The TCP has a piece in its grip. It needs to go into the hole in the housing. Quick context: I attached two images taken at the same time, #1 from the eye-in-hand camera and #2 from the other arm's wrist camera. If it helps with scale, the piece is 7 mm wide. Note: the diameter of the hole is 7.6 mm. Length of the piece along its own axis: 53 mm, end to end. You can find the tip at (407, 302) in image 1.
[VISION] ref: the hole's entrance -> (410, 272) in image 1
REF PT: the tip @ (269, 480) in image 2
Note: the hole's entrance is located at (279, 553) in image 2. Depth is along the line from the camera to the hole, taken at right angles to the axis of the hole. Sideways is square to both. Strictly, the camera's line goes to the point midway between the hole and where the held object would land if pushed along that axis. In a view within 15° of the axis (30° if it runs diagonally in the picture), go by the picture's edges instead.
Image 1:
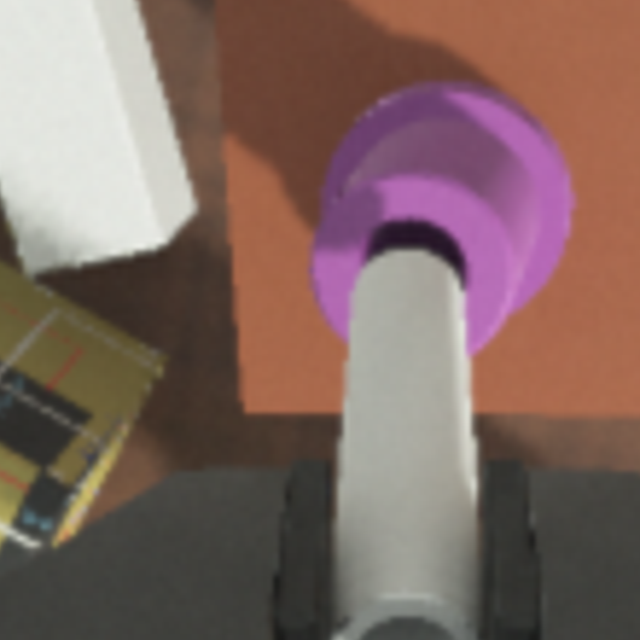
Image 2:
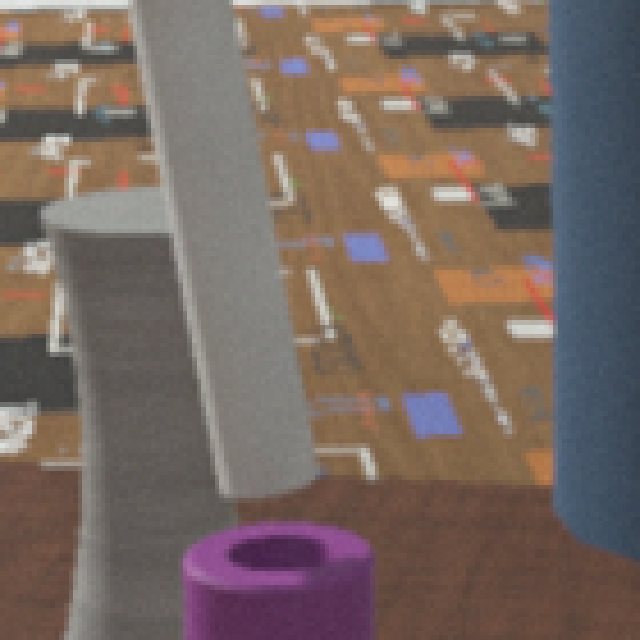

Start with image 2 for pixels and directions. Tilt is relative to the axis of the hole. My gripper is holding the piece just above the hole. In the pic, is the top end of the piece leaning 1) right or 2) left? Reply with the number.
2
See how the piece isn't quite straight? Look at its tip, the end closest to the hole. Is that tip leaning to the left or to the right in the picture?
Right
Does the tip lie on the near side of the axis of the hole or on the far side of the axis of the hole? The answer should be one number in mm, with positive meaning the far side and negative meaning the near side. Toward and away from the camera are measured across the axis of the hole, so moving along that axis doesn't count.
0
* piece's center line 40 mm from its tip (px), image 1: (407, 547)
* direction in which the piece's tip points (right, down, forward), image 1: [0.00, -0.42, 0.91]
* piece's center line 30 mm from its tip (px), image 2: (192, 68)
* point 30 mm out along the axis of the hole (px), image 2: (270, 139)
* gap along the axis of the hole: 5 mm
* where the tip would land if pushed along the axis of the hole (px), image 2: (271, 551)
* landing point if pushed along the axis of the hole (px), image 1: (419, 278)
